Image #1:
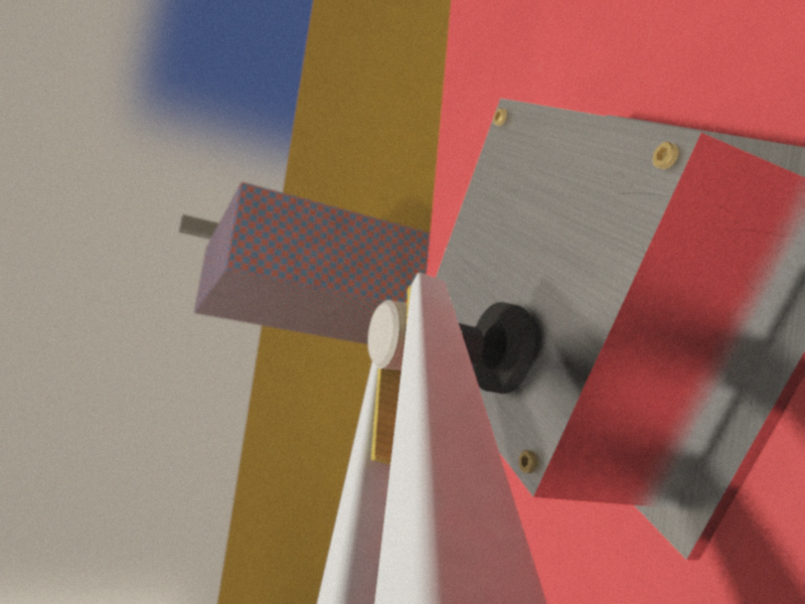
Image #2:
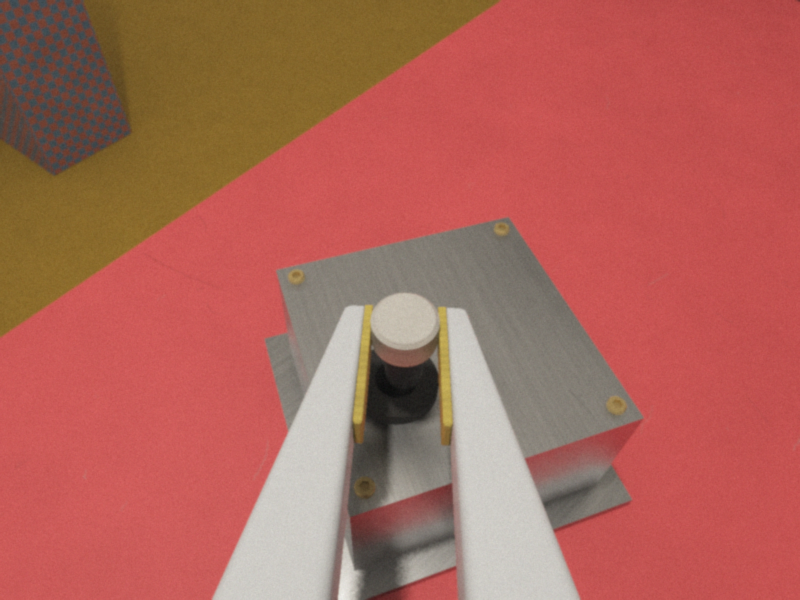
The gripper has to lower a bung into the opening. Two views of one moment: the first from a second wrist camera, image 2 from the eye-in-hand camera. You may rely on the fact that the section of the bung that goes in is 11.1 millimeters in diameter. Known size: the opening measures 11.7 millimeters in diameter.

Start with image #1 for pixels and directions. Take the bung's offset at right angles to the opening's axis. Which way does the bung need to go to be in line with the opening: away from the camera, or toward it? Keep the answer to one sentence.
It needs to go away from the camera.

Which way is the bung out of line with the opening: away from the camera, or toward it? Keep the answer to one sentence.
It is out of line toward the camera.

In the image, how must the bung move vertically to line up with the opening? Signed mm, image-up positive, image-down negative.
+0.8 mm

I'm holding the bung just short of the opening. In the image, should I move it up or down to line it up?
up

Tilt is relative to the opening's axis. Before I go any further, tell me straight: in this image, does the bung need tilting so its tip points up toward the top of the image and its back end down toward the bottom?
No
